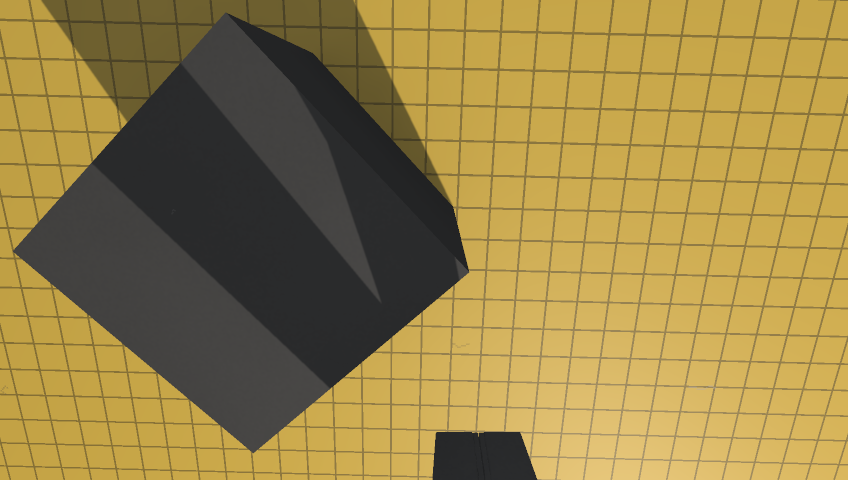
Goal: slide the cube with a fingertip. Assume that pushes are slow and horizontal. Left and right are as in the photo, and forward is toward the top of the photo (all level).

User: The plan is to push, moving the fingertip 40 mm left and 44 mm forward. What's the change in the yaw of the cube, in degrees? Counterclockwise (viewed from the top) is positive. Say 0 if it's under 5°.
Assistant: 0
